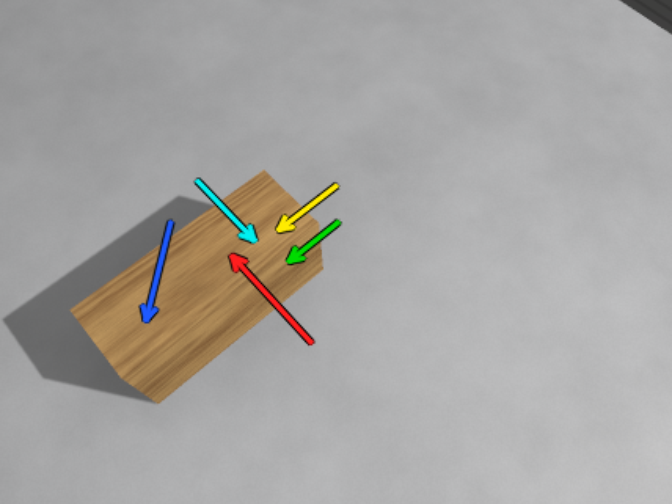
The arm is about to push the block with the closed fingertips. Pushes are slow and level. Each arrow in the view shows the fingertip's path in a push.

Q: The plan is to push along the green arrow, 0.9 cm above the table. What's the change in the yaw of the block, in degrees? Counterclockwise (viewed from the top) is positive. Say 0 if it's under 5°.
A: 0
